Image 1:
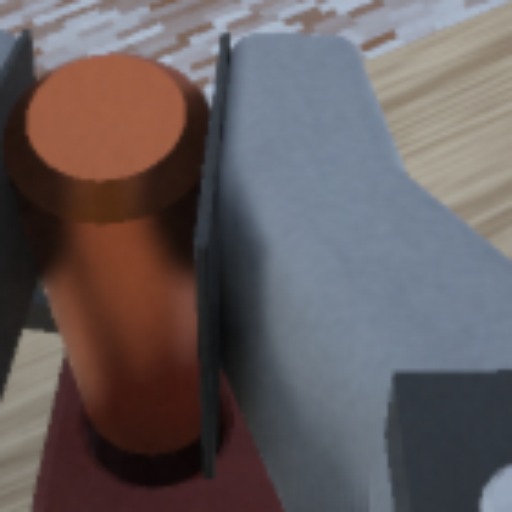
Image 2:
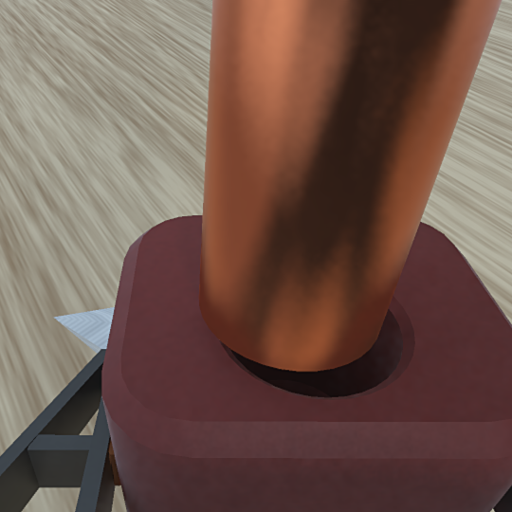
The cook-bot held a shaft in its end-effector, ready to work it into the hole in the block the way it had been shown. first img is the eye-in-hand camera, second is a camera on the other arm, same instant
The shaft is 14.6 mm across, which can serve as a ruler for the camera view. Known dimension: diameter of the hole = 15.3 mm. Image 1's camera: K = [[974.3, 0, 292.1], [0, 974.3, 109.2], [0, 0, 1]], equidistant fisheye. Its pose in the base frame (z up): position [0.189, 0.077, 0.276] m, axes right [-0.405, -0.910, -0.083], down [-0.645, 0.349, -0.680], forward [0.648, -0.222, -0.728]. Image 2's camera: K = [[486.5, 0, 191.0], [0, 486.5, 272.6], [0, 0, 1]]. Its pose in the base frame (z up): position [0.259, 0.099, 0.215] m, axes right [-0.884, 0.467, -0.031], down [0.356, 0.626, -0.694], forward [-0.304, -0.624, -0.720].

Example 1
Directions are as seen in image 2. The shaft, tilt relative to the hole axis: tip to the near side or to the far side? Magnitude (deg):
Near side, 2 degrees

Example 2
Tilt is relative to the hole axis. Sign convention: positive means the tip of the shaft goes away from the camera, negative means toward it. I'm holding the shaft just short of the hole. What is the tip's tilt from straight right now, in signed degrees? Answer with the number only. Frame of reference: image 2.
-2

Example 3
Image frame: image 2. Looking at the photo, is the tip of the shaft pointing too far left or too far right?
It's pointing too far left.

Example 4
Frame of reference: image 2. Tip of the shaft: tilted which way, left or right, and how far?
2° to the left

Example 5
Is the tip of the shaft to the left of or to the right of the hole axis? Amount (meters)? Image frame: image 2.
Left, 0.002 m

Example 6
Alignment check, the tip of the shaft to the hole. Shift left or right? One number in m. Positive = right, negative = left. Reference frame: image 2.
0.002

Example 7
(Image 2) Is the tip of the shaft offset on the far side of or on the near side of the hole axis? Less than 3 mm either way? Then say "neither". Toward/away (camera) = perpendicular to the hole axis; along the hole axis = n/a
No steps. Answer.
neither

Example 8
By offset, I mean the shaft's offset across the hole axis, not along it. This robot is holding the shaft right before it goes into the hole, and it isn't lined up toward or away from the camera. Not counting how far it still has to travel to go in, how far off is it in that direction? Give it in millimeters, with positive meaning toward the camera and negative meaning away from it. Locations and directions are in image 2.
+1 mm
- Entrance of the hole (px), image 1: (155, 419)
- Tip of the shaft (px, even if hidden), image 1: (153, 397)
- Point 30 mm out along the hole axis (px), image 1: (124, 271)
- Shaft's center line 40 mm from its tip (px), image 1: (116, 187)
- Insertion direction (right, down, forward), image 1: [-0.03, 0.67, 0.75]
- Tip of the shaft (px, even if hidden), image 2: (284, 320)
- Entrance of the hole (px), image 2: (311, 318)
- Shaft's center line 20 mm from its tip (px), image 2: (333, 73)
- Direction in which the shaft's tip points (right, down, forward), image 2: [-0.03, 0.79, 0.61]
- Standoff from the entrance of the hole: 0.000 m
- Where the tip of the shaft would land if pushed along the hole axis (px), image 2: (283, 323)
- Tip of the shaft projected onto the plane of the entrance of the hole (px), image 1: (153, 398)

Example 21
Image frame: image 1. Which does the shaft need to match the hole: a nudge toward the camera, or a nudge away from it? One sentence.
It needs a nudge toward the camera.

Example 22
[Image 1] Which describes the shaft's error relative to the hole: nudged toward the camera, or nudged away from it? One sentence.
It's nudged away from the camera.

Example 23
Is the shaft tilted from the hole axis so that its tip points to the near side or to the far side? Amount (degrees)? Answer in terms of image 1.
Far side, 3 degrees
